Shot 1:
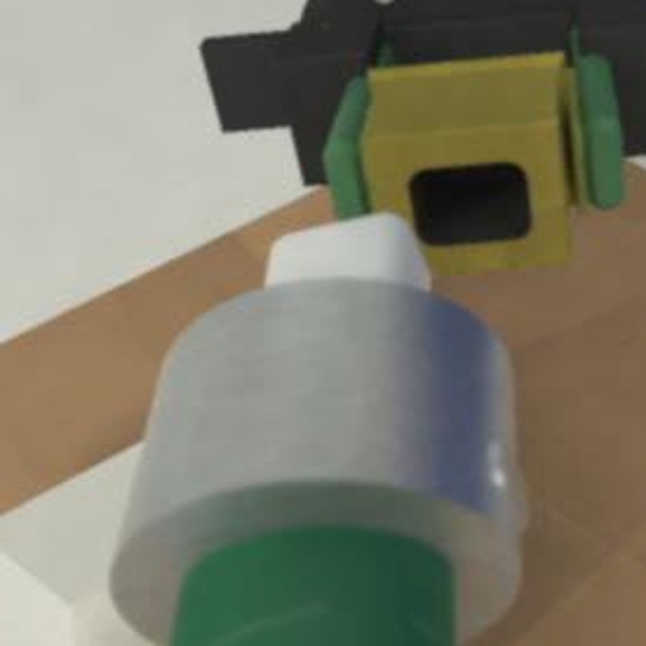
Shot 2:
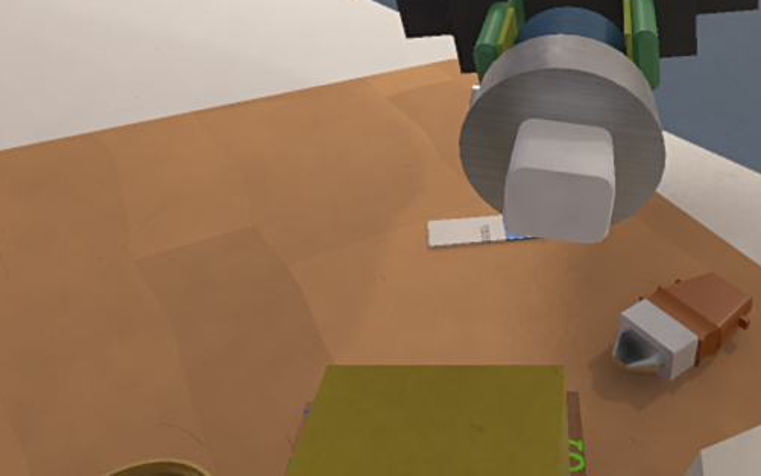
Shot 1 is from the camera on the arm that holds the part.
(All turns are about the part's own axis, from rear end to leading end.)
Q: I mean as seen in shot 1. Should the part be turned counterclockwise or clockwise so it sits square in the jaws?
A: Clockwise
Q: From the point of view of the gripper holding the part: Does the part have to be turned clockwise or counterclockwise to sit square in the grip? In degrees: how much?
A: 13.5° clockwise
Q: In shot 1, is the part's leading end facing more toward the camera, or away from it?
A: Away
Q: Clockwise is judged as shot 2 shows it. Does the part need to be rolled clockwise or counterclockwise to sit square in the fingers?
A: Counterclockwise
